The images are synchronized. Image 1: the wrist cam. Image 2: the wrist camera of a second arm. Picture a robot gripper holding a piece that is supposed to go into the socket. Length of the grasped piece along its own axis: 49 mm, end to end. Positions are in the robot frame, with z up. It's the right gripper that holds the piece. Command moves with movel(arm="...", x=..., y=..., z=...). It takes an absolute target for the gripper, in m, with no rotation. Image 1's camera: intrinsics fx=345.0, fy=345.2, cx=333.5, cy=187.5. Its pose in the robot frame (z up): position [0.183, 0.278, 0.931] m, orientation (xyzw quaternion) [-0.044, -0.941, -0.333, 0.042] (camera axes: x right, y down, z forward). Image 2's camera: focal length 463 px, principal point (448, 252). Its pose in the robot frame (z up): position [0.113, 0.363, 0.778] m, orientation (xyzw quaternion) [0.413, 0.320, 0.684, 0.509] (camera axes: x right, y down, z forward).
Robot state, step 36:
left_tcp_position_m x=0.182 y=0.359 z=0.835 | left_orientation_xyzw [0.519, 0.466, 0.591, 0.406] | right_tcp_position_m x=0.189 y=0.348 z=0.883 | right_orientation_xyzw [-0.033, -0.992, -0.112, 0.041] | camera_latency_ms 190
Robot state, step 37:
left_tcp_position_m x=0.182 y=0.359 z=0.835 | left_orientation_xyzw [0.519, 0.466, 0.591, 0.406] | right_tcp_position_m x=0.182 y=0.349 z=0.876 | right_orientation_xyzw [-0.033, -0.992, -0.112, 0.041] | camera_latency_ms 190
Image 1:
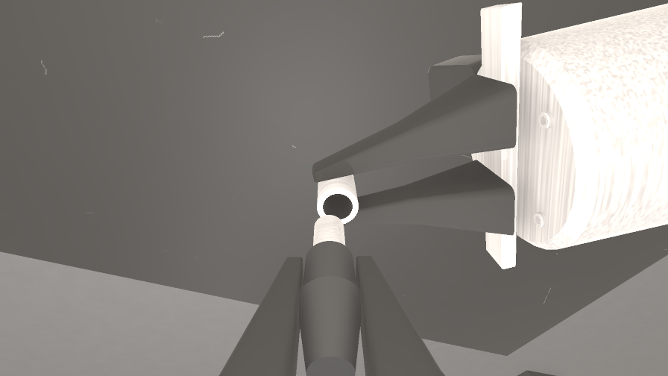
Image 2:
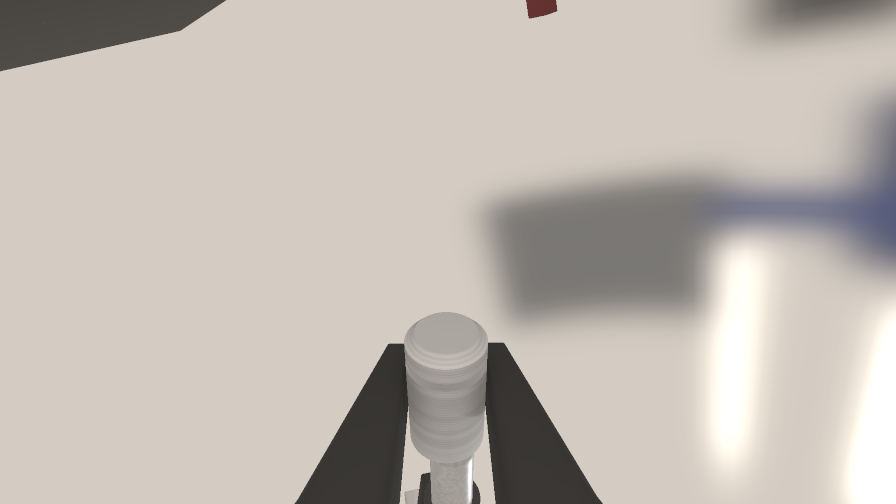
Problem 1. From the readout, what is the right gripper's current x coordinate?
0.182 m

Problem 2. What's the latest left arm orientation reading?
[0.519, 0.466, 0.591, 0.406]

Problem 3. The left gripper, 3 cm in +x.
movel(arm="left", x=0.212, y=0.359, z=0.835)

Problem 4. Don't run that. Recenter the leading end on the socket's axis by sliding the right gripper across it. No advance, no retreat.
movel(arm="right", x=0.179, y=0.348, z=0.876)

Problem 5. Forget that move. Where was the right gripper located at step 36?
x=0.189 y=0.348 z=0.883
